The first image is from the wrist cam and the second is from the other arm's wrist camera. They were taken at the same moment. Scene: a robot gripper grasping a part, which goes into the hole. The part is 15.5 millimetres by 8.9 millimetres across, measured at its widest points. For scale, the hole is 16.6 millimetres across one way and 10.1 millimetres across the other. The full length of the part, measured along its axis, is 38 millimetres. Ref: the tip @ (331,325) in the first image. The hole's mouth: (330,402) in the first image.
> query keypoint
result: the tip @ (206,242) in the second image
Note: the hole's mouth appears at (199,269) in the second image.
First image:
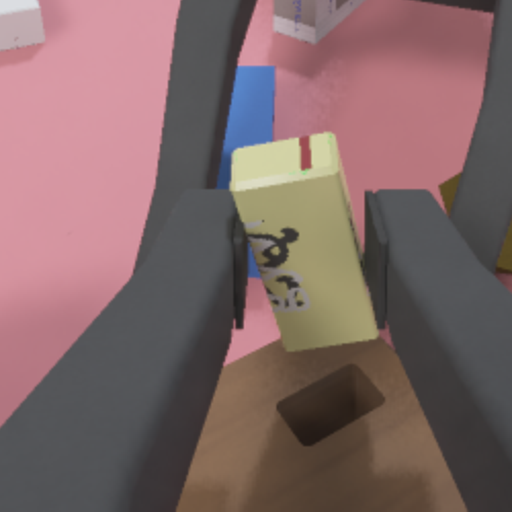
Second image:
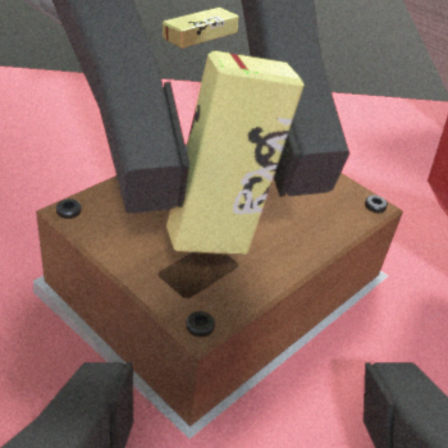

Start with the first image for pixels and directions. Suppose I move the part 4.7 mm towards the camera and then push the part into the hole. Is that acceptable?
No. Swing the part's back end 10° right and 7° away from the camera, pivoting on its tip. Turn it 31° counterclockwise, as seen from its back end. Then make that move, and guide it straight in.
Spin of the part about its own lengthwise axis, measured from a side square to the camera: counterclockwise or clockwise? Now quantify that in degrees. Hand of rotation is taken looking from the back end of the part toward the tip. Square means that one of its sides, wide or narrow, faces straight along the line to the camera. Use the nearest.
clockwise, 10°
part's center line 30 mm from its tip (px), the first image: (293,195)
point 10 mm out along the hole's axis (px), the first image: (329,359)
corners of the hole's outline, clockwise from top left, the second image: (155,273), (210,241), (241,265), (186,300)
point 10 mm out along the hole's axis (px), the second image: (202,236)
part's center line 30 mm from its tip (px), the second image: (245,105)
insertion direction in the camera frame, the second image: [-0.11, 0.74, 0.66]
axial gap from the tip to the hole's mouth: 12.5 mm
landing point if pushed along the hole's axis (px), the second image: (201,285)
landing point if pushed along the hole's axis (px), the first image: (332,379)
